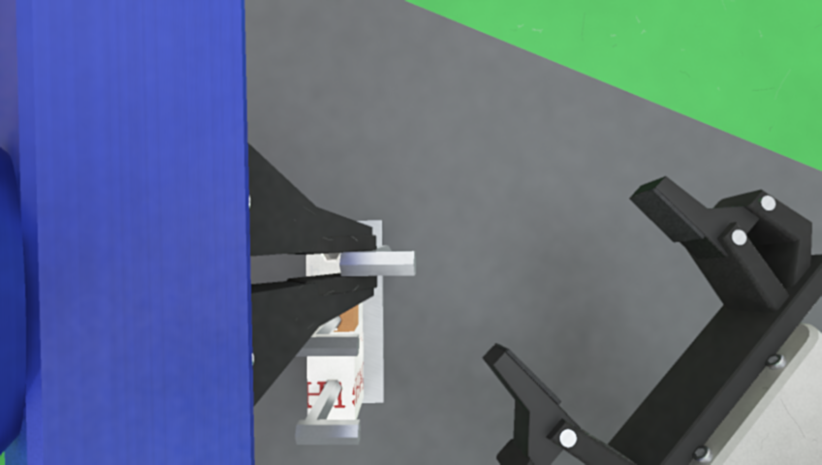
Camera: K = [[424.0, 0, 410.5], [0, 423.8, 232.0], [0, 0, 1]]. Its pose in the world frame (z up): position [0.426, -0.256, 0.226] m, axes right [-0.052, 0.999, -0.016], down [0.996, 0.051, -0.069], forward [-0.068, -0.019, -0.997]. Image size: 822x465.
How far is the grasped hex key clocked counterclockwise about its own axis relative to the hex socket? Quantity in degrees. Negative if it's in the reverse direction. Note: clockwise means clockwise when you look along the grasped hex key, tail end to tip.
+0.6

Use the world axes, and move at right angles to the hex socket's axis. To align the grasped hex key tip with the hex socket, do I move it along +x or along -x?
+x

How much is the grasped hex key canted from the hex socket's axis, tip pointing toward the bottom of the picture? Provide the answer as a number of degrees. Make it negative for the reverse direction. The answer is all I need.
-0.1

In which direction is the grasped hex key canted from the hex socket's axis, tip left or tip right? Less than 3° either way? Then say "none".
right

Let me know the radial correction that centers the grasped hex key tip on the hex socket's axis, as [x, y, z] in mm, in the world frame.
[1.4, -25.8, 0.0]

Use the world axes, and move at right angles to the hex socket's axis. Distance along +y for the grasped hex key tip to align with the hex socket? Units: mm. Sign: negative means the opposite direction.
-26

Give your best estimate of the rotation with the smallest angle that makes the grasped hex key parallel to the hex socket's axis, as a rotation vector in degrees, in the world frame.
[-5, 0, 0]

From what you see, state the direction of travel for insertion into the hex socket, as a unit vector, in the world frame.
[-0.08, 0.00, -1.00]

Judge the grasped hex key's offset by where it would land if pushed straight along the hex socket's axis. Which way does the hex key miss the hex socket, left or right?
right

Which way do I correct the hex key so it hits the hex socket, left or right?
left

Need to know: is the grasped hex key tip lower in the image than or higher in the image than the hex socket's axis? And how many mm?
0 mm

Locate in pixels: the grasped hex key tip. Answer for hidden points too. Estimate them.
(383, 253)

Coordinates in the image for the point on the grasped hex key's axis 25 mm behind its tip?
(372, 257)

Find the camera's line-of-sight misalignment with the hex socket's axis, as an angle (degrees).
11.9

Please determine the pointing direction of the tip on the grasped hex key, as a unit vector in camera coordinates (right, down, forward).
[0.10, -0.01, 0.99]

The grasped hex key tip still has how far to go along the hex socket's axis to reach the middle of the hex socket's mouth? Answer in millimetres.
Hard to tell when looking along the axis: probably 3 to 24 mm. A look from the side would help.

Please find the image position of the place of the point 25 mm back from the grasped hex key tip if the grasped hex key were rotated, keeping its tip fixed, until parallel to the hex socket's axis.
(378, 257)

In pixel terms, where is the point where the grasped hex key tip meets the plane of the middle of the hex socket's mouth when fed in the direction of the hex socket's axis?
(386, 251)

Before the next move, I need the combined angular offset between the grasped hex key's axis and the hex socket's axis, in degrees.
5.0

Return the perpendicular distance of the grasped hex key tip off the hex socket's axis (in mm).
26
